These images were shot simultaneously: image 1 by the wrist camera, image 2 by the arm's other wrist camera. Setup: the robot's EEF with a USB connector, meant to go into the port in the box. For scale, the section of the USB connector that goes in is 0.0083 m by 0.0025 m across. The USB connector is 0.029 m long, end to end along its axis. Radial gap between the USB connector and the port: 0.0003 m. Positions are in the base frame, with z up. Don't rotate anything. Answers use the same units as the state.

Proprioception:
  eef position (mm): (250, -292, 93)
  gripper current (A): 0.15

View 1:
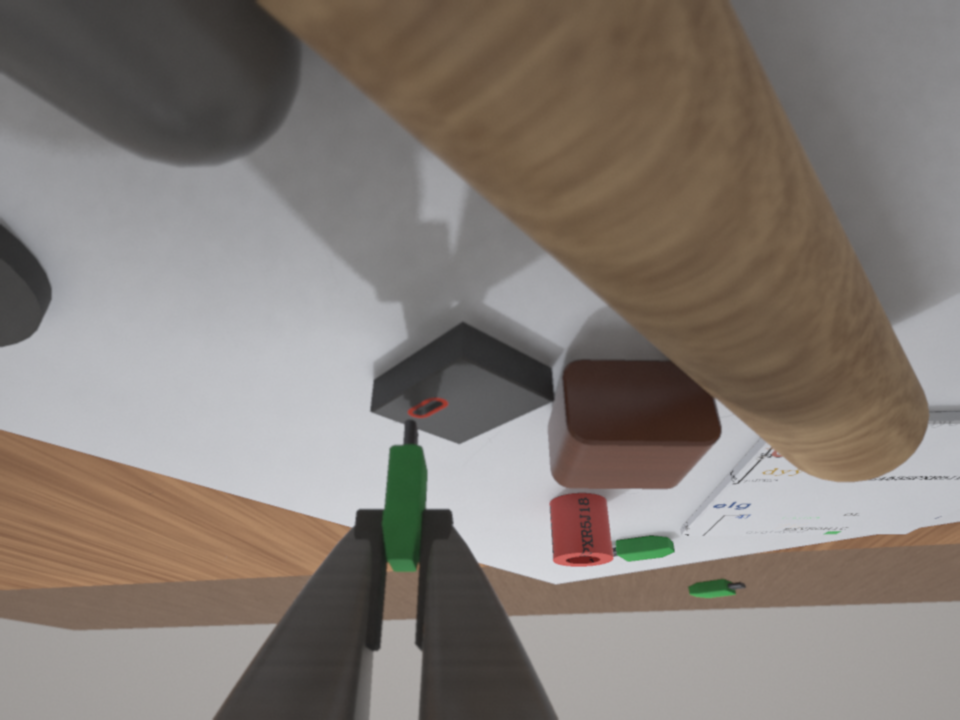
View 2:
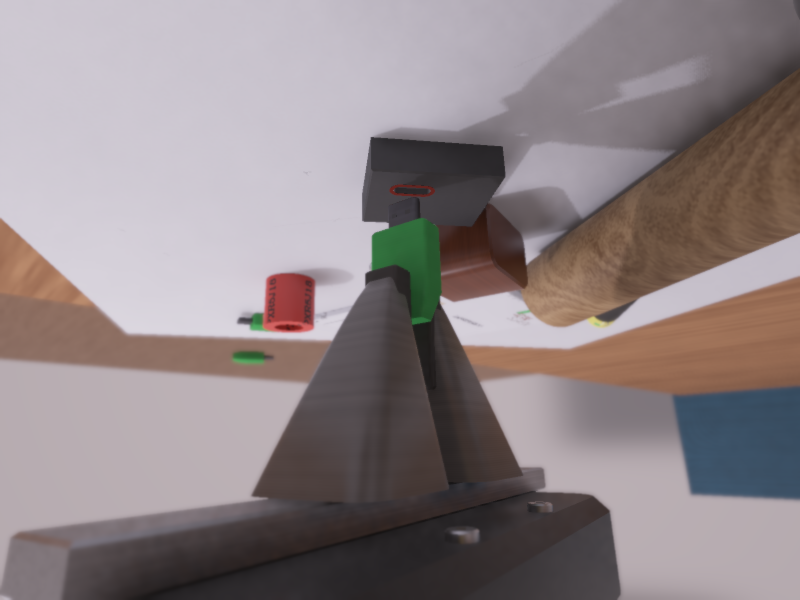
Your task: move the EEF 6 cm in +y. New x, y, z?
(250, -232, 93)
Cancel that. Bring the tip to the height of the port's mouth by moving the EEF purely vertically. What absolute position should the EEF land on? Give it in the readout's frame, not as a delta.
(250, -292, 89)
